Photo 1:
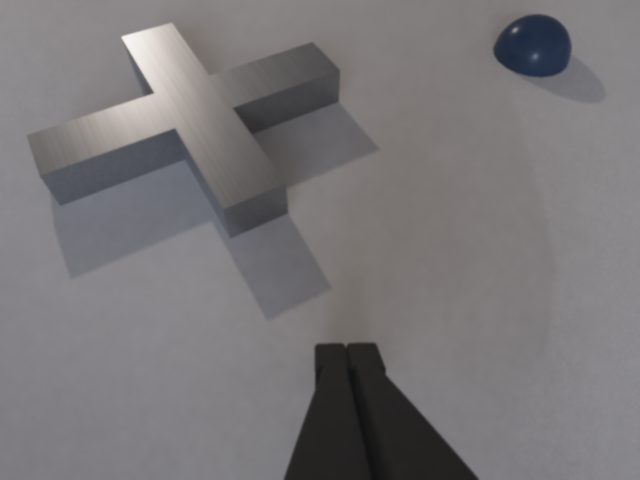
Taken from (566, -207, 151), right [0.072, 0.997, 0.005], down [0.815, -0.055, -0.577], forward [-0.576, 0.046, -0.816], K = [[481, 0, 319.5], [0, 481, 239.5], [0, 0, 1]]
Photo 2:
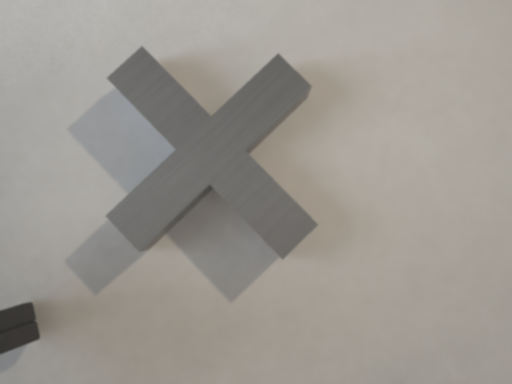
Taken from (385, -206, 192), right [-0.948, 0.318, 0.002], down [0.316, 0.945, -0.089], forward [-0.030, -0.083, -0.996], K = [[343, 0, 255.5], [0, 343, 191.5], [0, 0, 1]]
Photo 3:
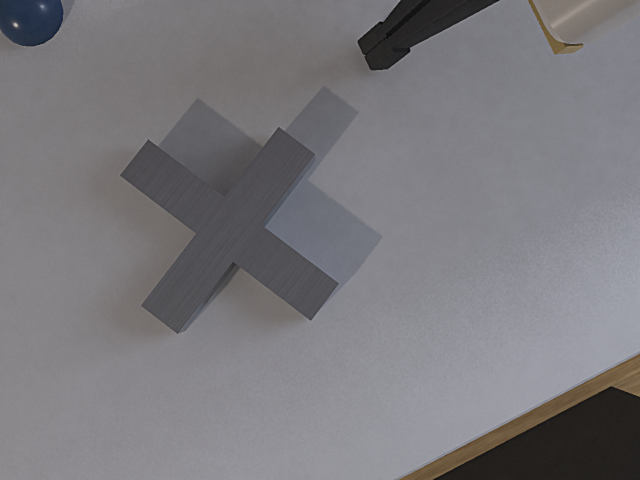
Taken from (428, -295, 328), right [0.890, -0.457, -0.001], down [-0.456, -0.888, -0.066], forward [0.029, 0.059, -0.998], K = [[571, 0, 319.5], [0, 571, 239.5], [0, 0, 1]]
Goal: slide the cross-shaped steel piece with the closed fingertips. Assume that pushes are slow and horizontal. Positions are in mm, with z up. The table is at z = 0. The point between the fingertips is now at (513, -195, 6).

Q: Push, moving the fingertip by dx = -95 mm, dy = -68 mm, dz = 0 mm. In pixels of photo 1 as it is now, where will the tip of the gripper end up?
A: (160, 160)

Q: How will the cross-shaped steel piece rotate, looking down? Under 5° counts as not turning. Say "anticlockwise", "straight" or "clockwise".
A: clockwise
